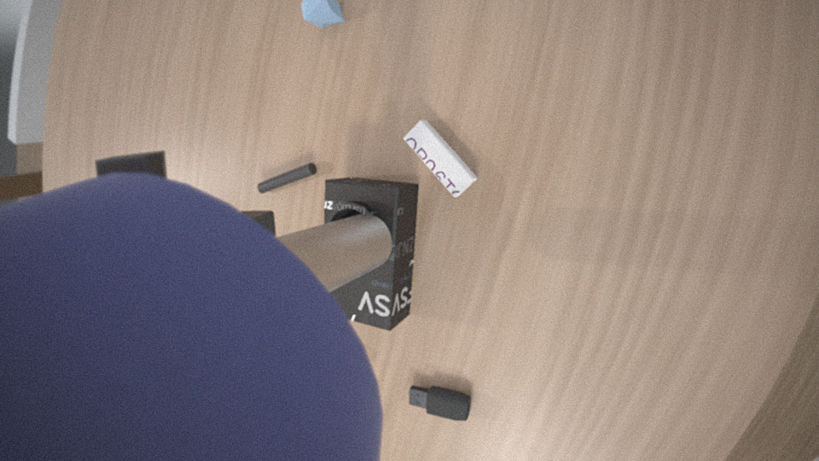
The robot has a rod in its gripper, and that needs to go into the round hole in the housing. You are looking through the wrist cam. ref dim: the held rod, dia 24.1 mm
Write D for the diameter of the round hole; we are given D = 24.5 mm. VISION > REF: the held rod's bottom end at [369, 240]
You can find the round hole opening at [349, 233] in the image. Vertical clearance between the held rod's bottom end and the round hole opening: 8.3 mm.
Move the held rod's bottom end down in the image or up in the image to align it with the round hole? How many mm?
5.9 mm up
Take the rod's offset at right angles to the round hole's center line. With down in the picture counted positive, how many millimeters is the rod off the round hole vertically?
5.9 mm
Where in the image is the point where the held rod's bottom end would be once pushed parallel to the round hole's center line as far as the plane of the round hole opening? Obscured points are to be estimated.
[378, 237]
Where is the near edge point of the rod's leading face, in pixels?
[388, 234]
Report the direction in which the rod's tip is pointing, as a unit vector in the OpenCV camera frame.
[0.41, -0.18, 0.90]
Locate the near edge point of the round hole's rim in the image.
[370, 226]
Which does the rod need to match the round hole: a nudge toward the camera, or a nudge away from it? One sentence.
It needs a nudge away from the camera.
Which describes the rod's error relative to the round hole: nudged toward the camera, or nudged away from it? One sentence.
It's nudged toward the camera.
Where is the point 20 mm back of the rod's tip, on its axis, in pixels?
[344, 249]
